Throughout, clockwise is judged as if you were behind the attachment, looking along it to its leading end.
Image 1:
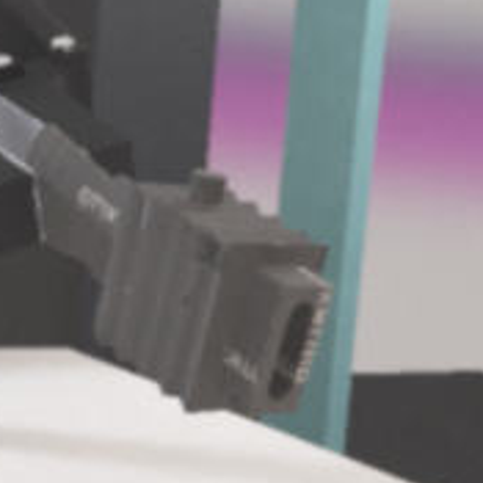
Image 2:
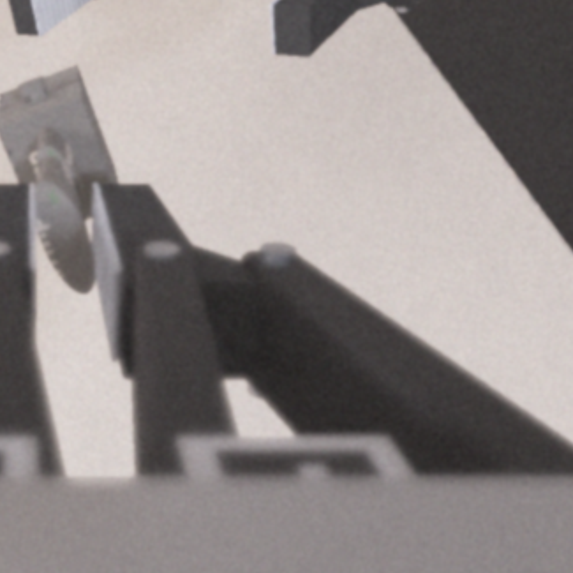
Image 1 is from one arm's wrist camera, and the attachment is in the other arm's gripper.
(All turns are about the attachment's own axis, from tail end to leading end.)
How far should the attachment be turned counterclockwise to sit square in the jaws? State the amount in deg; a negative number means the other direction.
-21
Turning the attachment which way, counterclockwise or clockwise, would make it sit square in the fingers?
Clockwise
